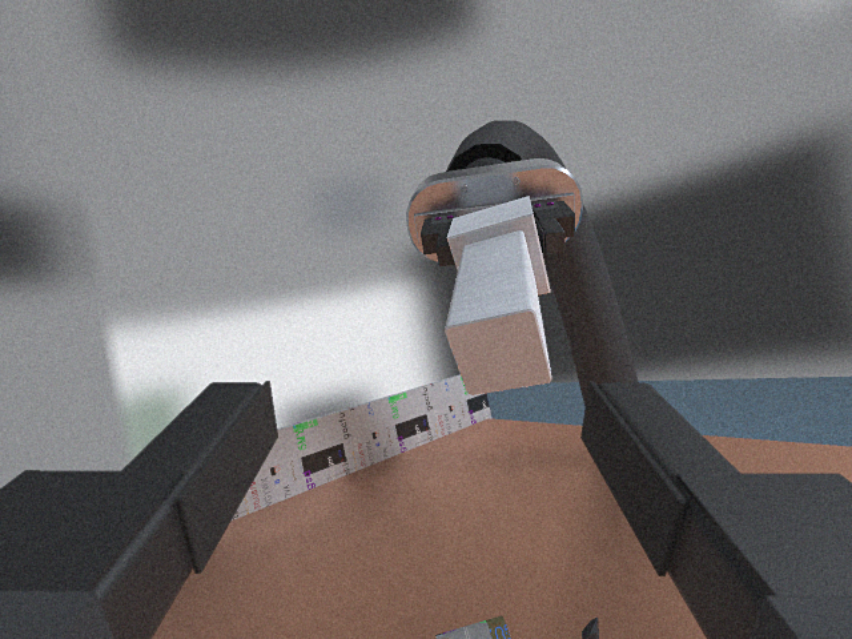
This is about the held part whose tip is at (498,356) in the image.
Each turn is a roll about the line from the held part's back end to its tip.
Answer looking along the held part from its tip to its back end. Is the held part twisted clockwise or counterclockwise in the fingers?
counterclockwise
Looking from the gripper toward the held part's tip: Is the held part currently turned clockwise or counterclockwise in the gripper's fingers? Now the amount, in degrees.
10 deg clockwise
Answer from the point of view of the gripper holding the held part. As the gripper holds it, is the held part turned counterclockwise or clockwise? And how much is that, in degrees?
10 deg clockwise
